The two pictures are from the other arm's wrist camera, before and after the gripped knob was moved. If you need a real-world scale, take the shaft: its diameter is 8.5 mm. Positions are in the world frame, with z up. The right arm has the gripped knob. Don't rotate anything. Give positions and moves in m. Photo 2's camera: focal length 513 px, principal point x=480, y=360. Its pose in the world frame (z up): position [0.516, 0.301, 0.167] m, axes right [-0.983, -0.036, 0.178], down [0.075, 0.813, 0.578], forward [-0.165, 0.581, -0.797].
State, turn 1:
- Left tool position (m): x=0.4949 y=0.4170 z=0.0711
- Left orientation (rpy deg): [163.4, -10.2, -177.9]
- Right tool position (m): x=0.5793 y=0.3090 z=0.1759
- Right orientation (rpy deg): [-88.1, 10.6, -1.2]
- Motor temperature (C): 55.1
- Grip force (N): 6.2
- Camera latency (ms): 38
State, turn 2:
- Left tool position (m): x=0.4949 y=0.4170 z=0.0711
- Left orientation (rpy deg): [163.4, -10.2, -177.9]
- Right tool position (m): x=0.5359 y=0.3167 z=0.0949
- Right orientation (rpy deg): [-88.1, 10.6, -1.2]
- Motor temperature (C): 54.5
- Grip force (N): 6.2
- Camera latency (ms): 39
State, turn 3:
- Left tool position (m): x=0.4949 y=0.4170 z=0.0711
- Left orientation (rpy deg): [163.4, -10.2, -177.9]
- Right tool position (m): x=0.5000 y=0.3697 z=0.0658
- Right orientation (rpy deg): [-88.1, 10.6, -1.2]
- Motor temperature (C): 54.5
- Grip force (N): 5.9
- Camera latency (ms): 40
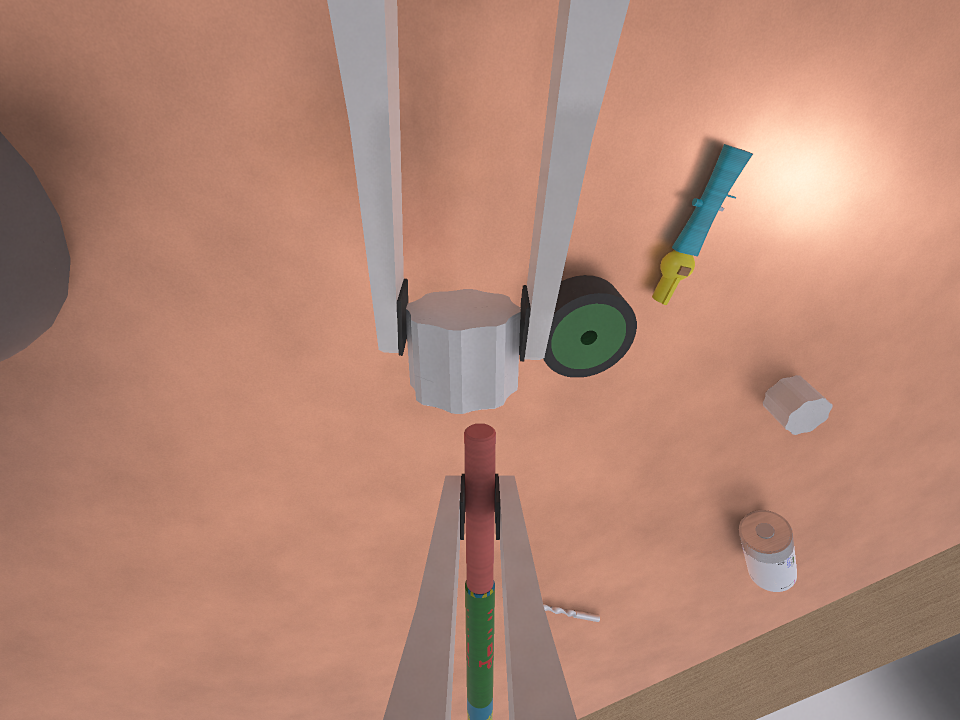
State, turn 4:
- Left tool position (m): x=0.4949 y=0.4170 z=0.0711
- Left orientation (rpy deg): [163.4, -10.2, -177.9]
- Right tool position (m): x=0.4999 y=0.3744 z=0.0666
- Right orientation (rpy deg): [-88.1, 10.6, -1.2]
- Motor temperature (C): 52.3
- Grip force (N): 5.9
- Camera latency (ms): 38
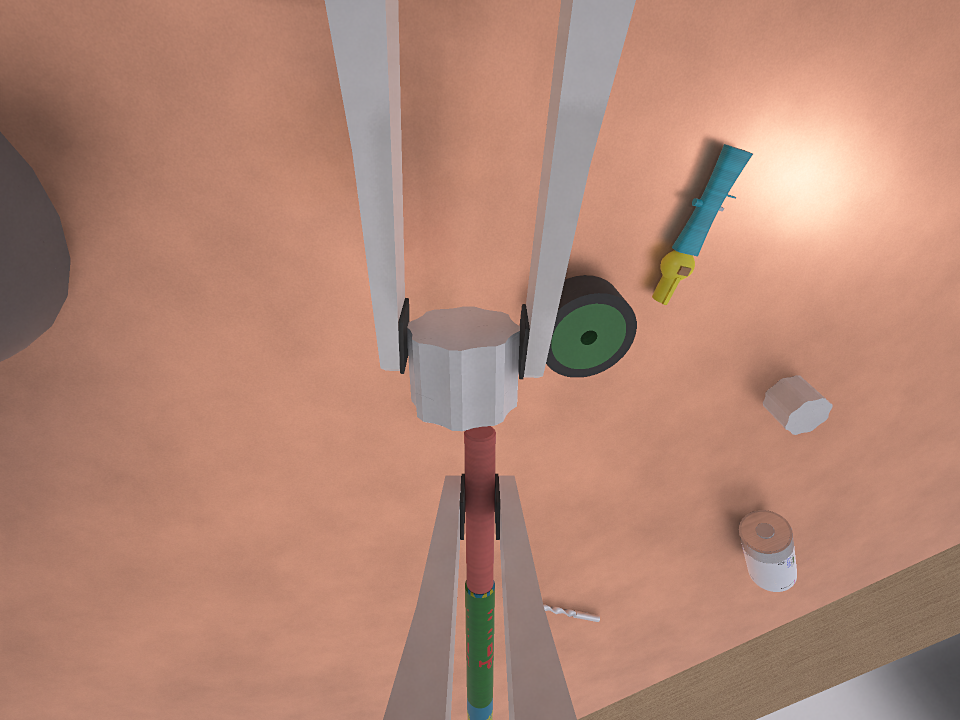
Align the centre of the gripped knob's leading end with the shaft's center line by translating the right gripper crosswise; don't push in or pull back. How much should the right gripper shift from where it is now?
x=-0.0042 y=0.0001 z=-0.0009

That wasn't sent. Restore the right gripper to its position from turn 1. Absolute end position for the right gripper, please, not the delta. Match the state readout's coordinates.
x=0.5793 y=0.3090 z=0.1759

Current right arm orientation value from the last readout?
[-88.1, 10.6, -1.2]
